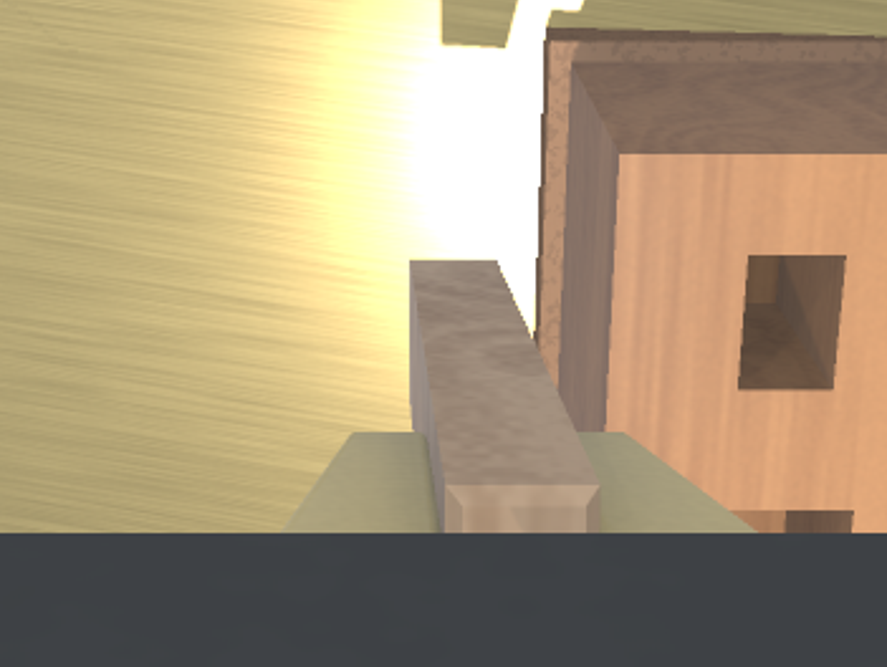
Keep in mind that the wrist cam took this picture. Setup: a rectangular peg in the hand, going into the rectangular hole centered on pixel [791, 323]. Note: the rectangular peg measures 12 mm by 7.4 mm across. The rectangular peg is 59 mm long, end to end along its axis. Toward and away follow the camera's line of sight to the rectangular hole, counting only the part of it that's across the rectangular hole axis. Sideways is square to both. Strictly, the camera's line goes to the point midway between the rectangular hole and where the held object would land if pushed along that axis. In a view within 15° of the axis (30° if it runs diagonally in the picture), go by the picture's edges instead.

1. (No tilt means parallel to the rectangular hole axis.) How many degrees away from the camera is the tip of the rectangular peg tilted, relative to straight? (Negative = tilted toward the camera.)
9°
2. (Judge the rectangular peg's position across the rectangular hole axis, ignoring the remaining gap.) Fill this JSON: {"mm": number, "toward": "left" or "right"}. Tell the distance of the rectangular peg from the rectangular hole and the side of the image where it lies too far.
{"mm": 28.1, "toward": "left"}
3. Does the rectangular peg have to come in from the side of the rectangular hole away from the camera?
No
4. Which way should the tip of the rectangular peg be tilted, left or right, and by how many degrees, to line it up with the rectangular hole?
Right, 4 degrees
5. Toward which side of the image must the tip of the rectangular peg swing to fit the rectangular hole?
Right
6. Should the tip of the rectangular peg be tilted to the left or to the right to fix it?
The tip should be tilted to the right.
